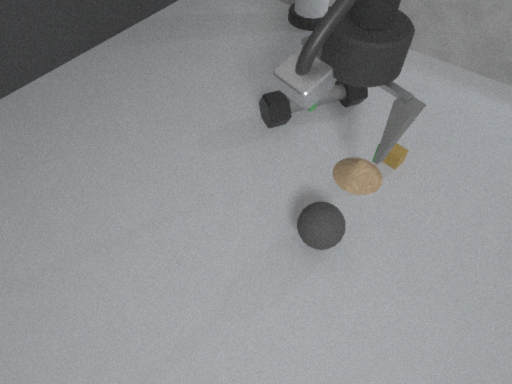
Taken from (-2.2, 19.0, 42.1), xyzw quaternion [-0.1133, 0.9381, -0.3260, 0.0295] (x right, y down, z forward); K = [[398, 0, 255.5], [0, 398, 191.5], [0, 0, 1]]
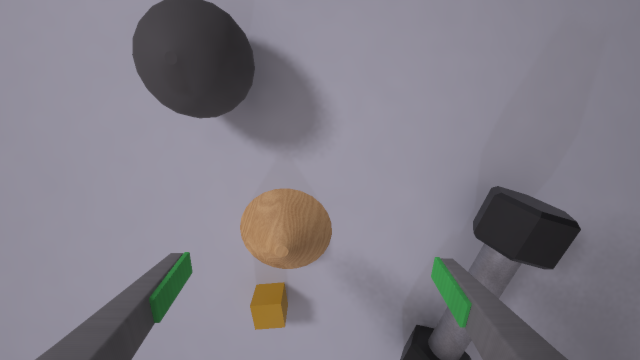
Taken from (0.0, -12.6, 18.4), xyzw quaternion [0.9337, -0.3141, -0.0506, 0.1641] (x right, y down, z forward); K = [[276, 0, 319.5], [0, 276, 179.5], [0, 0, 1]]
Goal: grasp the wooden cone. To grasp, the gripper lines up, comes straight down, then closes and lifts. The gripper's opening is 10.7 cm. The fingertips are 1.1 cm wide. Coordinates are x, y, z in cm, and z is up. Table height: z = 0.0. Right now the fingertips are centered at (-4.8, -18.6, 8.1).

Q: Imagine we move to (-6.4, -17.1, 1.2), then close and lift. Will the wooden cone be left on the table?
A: Yes

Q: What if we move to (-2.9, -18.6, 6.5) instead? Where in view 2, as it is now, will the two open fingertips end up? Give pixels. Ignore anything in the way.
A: (234, 220) and (453, 225)

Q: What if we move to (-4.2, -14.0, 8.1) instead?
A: (116, 174) and (389, 181)

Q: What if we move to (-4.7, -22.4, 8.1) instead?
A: (252, 314) and (473, 317)

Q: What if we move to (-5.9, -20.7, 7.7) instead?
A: (211, 297) and (430, 300)
